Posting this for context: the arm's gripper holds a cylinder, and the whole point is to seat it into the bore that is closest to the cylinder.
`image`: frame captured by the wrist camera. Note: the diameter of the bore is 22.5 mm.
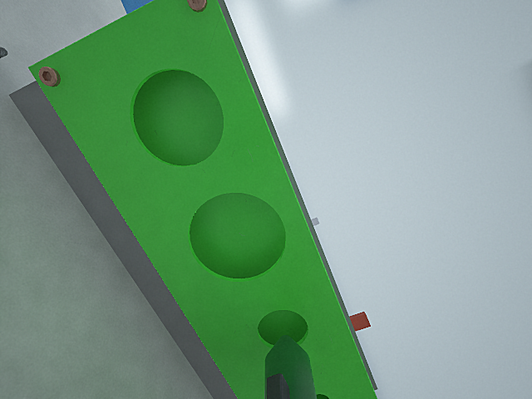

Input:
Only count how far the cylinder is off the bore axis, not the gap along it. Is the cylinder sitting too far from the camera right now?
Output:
Yes

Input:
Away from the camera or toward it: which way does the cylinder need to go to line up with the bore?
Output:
toward

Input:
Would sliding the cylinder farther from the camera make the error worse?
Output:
Yes

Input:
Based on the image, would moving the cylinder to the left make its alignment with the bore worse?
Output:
No

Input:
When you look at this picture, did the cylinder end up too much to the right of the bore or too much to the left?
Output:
right
